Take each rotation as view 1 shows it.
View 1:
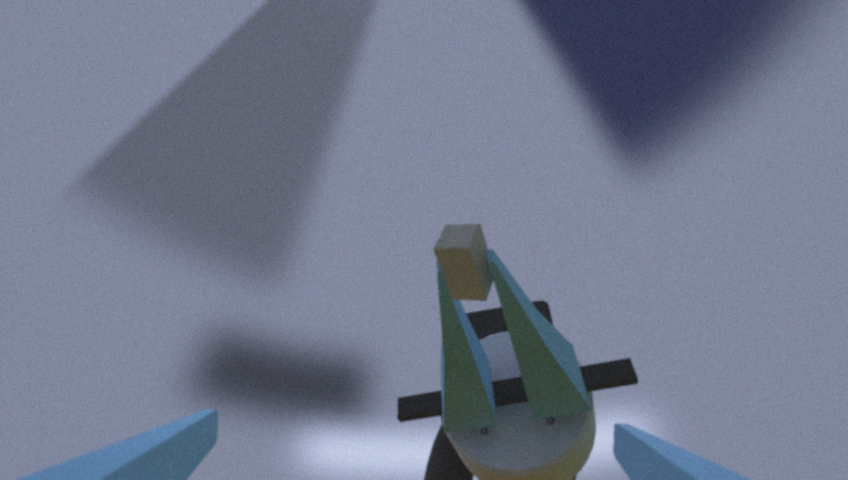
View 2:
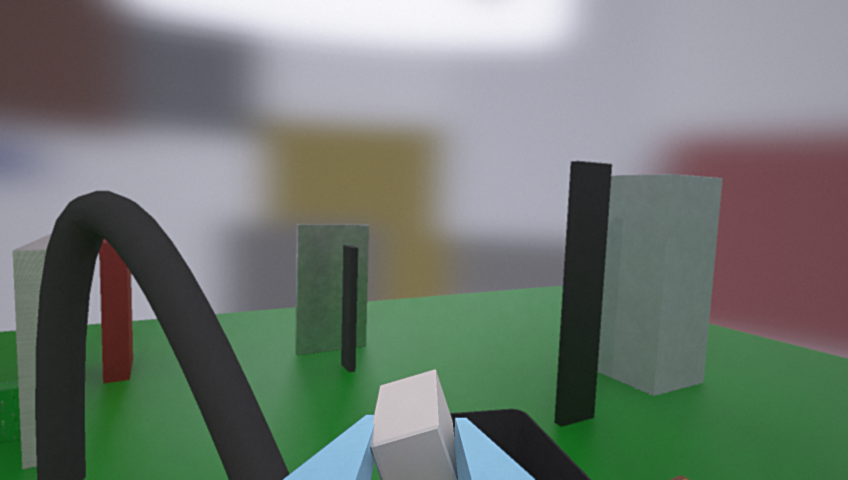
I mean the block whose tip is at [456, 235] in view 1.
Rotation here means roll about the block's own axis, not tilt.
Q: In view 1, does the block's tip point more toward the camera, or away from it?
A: Toward

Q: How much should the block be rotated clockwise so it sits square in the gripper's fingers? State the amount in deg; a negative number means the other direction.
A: -19.3

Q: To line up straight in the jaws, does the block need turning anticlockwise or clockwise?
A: Anticlockwise
